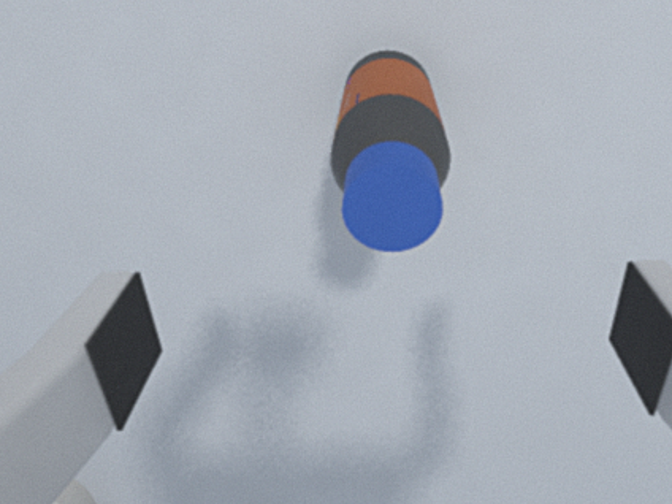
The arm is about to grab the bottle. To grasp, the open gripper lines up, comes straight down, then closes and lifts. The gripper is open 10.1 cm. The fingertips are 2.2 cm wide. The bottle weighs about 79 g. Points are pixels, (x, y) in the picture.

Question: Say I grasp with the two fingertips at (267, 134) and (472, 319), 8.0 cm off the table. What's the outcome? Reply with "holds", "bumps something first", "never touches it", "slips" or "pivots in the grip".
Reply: slips
